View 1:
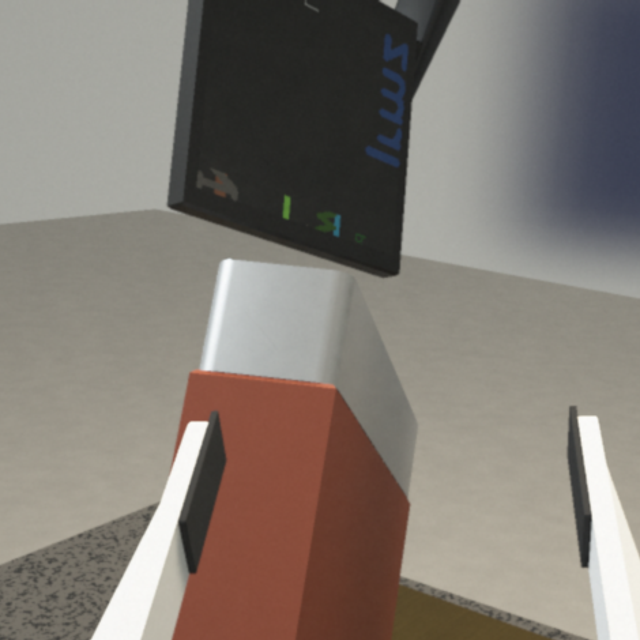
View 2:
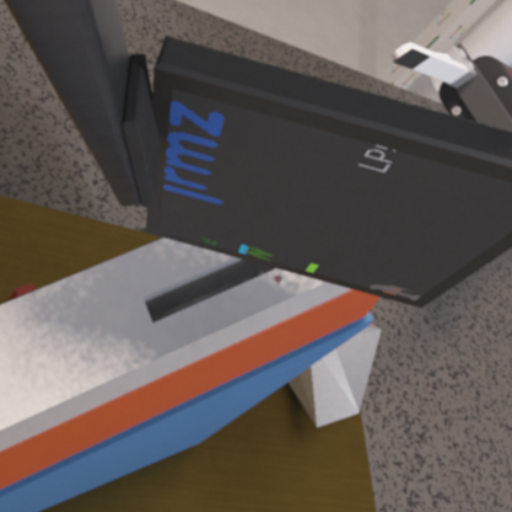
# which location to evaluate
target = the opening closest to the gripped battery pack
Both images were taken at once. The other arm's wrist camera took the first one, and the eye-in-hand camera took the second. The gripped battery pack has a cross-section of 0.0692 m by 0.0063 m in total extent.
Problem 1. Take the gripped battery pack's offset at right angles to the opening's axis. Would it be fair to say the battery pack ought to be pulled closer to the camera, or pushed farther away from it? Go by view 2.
pushed

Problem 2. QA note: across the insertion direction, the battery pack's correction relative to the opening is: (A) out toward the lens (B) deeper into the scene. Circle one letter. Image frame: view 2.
B

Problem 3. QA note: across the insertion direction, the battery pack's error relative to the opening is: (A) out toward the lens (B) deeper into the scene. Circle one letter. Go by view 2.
A

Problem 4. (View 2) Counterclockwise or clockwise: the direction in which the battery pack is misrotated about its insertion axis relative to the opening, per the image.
clockwise

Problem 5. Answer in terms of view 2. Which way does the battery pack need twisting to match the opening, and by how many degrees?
Counterclockwise, 38°

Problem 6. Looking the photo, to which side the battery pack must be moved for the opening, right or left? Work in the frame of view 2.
Left

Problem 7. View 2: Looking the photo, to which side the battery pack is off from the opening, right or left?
Right

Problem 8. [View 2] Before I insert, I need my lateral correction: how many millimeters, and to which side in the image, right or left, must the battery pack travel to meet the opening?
5 mm, left

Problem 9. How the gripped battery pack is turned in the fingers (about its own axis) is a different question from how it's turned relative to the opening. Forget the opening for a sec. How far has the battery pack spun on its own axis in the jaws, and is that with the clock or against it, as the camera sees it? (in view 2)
15 degrees with the clock

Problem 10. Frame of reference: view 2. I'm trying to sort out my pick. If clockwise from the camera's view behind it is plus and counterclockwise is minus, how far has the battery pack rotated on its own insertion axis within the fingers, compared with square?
15°

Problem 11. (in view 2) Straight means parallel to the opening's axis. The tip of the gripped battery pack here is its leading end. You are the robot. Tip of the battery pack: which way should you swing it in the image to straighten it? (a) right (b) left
a
